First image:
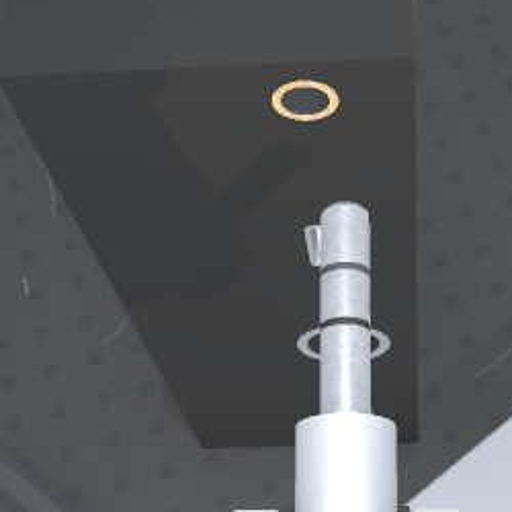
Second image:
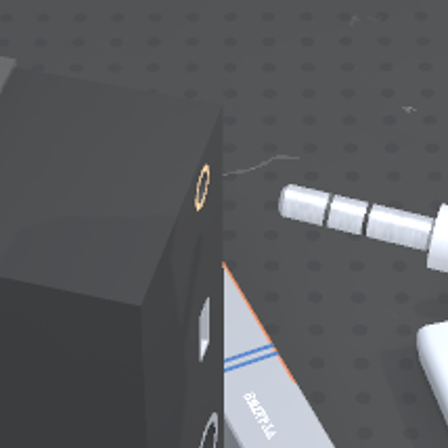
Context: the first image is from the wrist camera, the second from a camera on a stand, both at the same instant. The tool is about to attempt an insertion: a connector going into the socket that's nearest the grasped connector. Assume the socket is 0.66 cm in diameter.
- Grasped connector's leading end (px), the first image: (344, 209)
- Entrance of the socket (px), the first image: (305, 101)
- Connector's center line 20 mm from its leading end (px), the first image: (345, 351)
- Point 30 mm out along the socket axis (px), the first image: (304, 304)
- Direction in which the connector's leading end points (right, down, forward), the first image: [0.00, -0.95, 0.31]
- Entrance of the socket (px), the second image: (202, 187)
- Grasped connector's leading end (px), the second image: (281, 198)
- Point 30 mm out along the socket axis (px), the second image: (356, 217)
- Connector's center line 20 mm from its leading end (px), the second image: (382, 223)
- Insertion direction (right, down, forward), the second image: [-0.95, -0.19, 0.26]
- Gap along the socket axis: 14.3 mm
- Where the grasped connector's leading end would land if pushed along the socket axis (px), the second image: (209, 185)
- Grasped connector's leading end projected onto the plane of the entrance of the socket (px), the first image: (344, 117)

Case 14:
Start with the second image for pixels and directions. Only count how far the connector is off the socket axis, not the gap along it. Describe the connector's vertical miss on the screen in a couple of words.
Too far up

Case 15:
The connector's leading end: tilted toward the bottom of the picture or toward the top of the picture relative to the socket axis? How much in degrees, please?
3° up

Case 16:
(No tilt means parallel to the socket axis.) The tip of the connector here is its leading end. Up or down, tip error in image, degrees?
Up 3°

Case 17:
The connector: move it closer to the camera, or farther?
Closer

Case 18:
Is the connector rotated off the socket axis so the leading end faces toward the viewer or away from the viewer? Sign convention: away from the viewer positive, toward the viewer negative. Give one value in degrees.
-2
